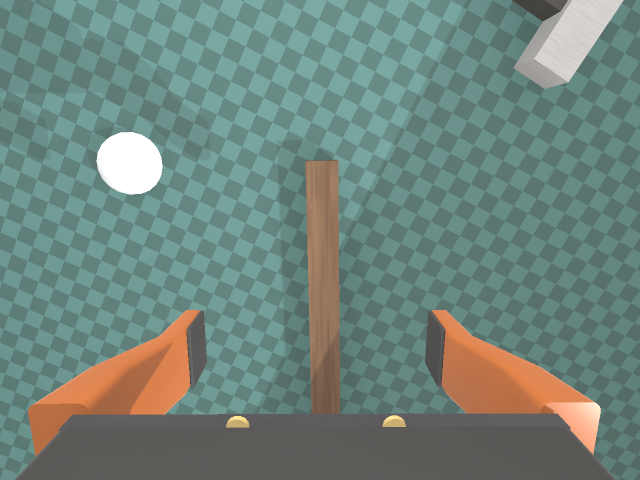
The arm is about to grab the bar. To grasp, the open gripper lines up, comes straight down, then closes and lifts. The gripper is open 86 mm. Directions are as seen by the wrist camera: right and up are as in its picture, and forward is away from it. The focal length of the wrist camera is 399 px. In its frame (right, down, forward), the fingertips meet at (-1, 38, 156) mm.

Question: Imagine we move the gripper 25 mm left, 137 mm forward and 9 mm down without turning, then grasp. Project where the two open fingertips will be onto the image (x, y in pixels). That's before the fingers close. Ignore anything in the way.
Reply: (224, 303) and (341, 303)

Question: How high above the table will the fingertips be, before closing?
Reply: 6 mm

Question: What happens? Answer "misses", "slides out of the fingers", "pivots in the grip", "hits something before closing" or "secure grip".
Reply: secure grip
